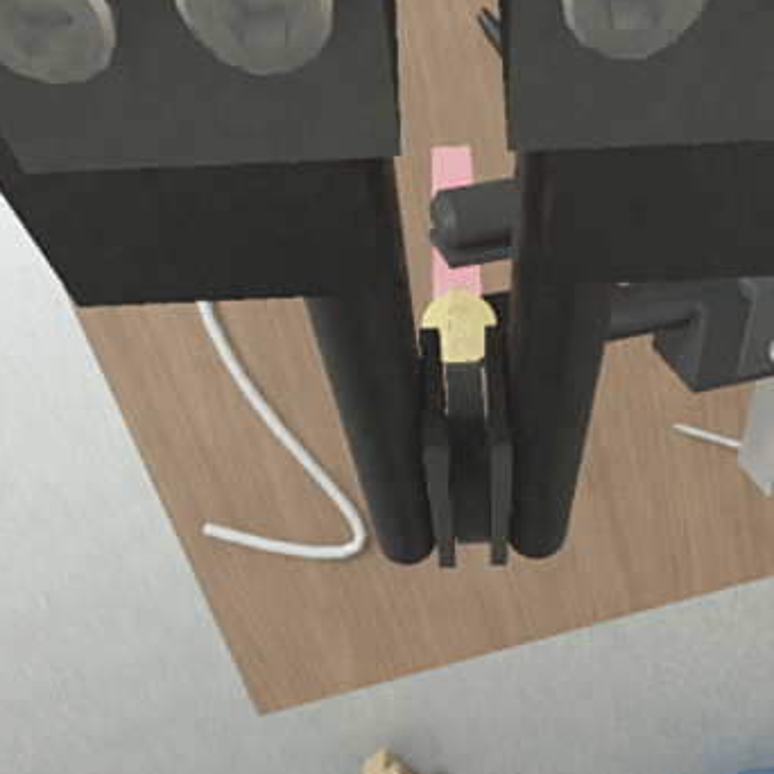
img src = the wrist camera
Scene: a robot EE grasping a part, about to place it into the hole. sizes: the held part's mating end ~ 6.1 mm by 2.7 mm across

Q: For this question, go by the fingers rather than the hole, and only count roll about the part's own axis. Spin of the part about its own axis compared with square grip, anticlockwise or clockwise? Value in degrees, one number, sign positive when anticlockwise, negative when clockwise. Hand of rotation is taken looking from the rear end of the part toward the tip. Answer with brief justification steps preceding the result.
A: Across its tip, its midline runs from (448, 293) to (468, 292)
Square in the fingers, that would run from (448, 293) to (468, 292)
So it's rolled about 0°
Final answer: 0

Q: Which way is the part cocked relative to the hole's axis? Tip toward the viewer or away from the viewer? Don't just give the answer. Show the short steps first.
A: Tip at (458, 293)
50 mm back along its center line: (470, 503)
If it were straight, that would be at (468, 517)
The difference has a component of 13.7 px toward the viewer
At about 7.57 px/mm, that's 13.7 / 7.57 = 1.8 mm
Its rear end leans asin(1.8 / 50) = 2° that way, so its tip points away from the viewer
Final answer: away

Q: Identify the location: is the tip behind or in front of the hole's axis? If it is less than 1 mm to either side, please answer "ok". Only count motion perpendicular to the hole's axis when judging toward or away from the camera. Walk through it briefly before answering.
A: Tip at (458, 293), hole at (459, 329)
Gap along the axis ≈ 11.5 mm
Pushed straight in, it lands at (456, 256)
Its miss has a component of 72.5 px toward the viewer
Scale that way ≈ 6.45 px/mm
Offset = 72.5 / 6.45 = 11.2 mm
Final answer: in front

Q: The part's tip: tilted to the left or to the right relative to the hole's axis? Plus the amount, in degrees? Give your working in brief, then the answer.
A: Tip at (458, 293)
50 mm back along its center line: (470, 503)
If it were straight, that would be at (468, 517)
The difference has a component of 2.4 px to the right
At about 9.33 px/mm, that's 2.4 / 9.33 = 0.3 mm
Its rear end leans asin(0.3 / 50) = 0° that way
Final answer: 0°

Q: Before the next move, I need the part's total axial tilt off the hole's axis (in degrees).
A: 2°
